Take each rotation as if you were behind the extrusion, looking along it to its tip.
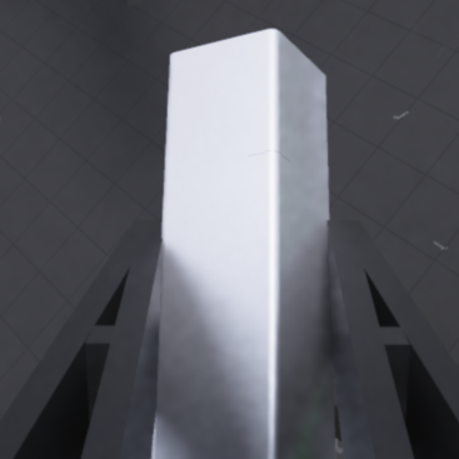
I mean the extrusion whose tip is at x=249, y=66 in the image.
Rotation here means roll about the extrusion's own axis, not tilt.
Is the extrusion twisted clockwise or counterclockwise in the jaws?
counterclockwise
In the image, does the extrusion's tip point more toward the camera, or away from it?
away
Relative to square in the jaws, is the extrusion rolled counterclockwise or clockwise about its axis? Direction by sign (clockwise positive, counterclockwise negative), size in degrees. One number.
-28
